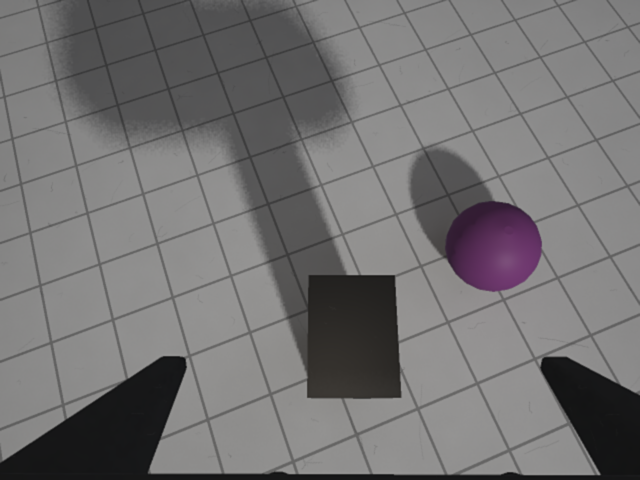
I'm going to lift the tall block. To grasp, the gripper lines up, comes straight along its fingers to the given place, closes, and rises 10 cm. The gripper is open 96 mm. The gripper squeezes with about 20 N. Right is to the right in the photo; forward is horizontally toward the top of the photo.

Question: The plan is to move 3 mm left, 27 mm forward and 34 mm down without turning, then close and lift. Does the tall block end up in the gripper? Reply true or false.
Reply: true
